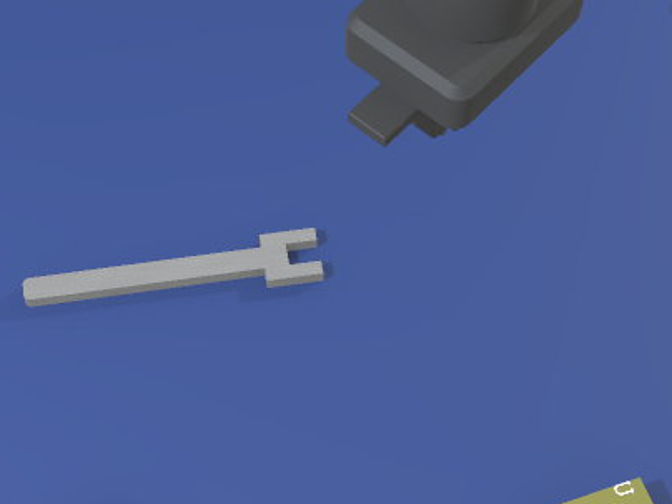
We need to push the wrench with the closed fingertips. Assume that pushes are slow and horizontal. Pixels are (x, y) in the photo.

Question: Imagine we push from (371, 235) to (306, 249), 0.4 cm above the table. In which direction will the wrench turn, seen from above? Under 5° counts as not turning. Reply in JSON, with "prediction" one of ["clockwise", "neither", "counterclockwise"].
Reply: {"prediction": "neither"}
